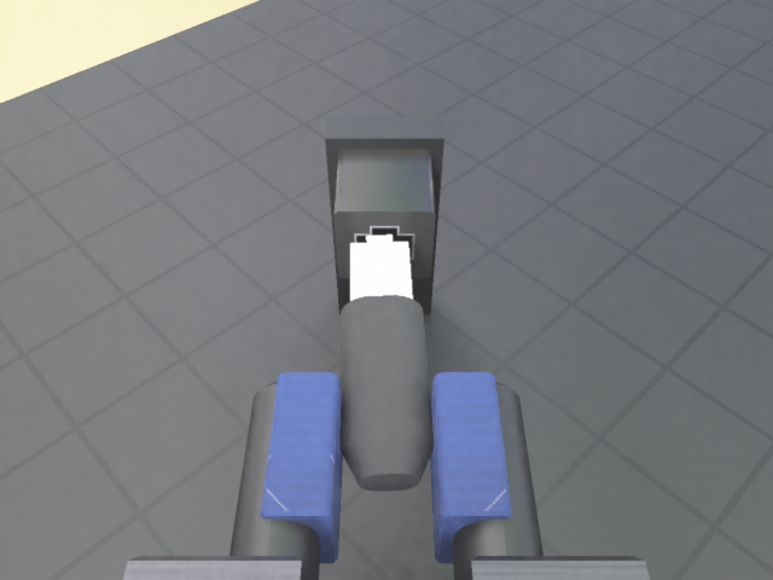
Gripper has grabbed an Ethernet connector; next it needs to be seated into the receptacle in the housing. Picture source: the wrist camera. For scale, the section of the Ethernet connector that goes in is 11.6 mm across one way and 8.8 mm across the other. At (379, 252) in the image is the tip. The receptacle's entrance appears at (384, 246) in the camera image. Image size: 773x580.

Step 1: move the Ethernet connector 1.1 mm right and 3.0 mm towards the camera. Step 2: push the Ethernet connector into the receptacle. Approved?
No. That move goes the wrong way. Swing the Ethernet connector's tail end 2 deg left and 4 deg towards the camera, pivoting on its tip. Move the Ethernet connector 1.1 mm right and 3.0 mm away from the camera. Then slide it straight in.
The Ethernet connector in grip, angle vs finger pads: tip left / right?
Left
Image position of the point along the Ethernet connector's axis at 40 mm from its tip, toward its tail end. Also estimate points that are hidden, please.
(386, 431)
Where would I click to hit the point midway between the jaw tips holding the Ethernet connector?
(386, 403)
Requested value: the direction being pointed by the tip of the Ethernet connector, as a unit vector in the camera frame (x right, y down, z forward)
[-0.04, -0.79, 0.61]
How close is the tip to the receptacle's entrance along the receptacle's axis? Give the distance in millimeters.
4.8 mm
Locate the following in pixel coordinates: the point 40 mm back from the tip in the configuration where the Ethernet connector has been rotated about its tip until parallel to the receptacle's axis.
(377, 423)
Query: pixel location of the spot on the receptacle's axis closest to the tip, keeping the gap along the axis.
(384, 262)
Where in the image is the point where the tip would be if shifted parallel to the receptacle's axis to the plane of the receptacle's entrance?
(379, 236)
